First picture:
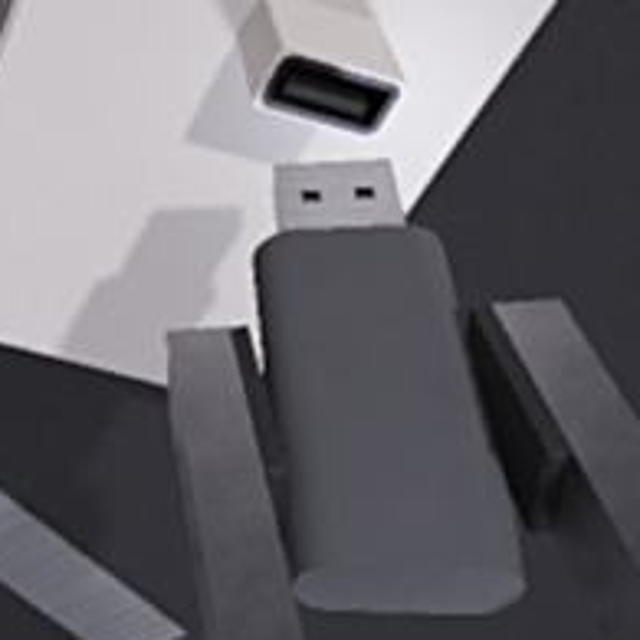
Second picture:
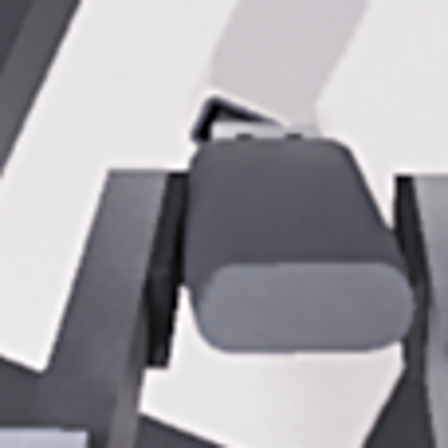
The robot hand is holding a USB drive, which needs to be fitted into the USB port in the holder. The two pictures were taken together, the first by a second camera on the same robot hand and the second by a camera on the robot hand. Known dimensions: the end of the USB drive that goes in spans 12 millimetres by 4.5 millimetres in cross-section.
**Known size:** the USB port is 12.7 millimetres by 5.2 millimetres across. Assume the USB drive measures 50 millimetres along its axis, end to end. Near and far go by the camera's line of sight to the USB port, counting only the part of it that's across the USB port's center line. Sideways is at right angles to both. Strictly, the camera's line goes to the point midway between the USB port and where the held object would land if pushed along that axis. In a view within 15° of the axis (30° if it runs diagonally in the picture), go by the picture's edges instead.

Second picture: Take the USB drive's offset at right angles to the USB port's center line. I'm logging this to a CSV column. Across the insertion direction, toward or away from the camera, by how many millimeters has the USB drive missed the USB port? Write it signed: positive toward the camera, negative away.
3.6

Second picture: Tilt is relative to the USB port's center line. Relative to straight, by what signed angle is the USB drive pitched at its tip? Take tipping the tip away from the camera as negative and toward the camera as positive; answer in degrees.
-6°

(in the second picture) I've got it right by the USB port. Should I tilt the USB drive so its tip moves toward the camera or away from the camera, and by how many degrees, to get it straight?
Tip toward the camera, 6°

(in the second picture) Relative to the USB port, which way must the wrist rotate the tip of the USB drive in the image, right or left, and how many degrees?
Right, 3 degrees

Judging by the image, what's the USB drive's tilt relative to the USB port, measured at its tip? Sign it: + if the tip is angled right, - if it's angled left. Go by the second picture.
-3°

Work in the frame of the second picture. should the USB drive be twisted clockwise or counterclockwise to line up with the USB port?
clockwise

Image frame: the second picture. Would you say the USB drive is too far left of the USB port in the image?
No
